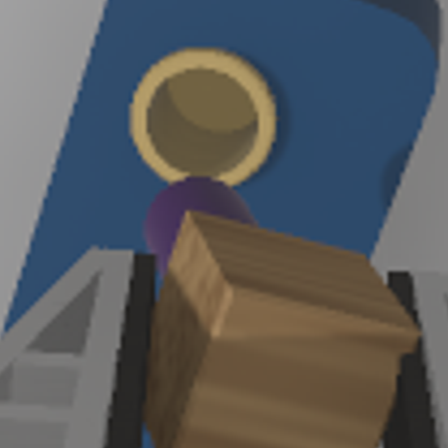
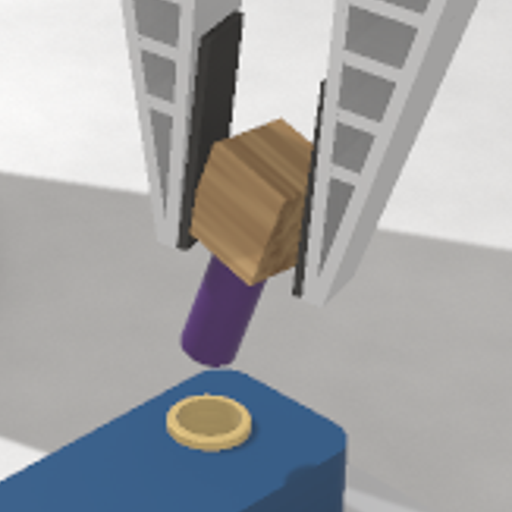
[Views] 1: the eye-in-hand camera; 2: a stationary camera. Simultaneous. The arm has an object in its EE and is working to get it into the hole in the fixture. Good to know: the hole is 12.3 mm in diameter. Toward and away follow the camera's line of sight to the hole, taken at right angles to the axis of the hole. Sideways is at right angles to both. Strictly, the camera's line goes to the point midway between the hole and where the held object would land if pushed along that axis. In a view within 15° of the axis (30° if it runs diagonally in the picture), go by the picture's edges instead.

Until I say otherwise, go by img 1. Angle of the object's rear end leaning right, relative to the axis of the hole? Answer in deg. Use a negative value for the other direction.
+16.2
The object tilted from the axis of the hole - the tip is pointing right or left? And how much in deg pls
left, 16.2°
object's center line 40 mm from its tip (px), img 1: (277, 375)
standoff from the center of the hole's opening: 18.2 mm
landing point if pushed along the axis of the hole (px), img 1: (215, 169)
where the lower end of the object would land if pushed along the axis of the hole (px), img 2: (204, 433)
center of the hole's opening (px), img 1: (202, 123)
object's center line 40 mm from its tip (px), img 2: (271, 185)
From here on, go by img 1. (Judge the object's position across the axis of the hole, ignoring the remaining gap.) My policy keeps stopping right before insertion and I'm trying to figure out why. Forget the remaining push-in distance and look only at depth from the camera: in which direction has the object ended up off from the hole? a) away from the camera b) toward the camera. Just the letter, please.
a
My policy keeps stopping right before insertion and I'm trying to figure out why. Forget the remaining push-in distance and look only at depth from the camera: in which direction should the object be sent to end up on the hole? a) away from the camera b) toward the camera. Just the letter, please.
b
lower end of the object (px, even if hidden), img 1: (194, 222)
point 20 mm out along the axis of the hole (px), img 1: (178, 179)
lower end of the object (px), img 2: (206, 351)
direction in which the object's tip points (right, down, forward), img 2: [-0.24, 0.76, 0.61]
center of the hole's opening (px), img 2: (209, 417)
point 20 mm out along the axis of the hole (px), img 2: (211, 327)
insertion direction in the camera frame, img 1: [0.09, -0.38, 0.92]
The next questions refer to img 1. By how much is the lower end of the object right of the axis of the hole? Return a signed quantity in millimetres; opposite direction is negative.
+3.2
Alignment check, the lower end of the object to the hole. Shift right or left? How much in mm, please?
left, 3.2 mm
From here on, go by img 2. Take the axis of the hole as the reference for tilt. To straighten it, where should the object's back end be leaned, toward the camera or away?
It should be leaned away from the camera.
